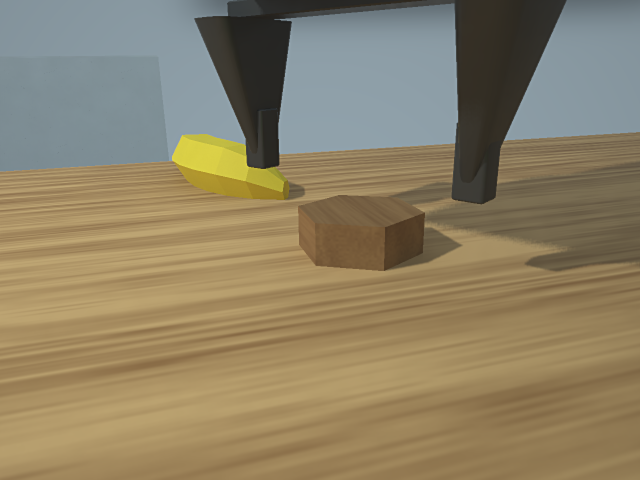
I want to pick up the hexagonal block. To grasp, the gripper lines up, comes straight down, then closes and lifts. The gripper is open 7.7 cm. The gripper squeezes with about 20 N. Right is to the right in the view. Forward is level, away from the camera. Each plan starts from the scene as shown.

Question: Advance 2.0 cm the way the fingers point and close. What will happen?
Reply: It's held firmly, and lifts cleanly.

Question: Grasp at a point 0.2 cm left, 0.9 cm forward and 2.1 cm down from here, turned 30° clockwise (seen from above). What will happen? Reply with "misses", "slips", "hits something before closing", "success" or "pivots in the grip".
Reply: success

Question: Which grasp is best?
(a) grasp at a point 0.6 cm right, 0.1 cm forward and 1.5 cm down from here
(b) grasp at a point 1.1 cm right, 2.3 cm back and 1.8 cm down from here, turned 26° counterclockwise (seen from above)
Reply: (a)

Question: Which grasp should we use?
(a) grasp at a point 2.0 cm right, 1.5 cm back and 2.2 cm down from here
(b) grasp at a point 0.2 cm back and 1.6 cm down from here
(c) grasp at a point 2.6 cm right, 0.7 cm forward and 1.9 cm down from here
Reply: (b)

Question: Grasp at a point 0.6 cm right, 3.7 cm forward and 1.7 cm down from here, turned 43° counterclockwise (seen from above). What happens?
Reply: The fingers miss it, and close on air.

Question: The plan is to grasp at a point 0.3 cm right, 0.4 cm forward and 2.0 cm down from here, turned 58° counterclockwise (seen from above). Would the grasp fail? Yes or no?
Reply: No

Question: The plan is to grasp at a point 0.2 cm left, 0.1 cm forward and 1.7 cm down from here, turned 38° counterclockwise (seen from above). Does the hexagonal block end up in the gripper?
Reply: Yes

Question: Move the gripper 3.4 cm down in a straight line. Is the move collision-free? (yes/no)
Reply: no

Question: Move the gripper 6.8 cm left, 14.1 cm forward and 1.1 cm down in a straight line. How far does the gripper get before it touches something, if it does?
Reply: About 5.2 cm
